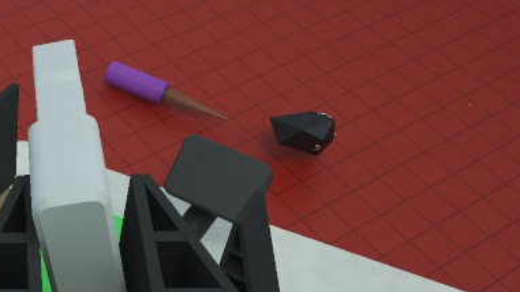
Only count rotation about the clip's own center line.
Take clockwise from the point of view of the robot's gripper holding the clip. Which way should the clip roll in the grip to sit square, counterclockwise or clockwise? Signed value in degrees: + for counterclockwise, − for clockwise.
-12
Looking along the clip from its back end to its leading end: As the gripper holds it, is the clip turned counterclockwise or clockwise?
Counterclockwise
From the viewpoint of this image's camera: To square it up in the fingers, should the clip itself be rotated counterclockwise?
No
